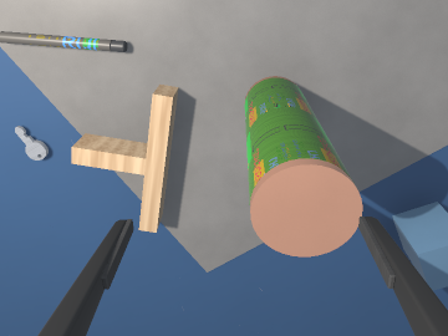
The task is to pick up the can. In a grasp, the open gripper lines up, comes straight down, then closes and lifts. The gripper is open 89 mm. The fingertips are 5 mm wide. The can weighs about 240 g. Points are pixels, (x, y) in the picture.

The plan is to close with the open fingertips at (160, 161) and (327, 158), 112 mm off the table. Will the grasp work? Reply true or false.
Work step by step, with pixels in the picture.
Way in: a finger hits the can at (343, 180).
Answer: false
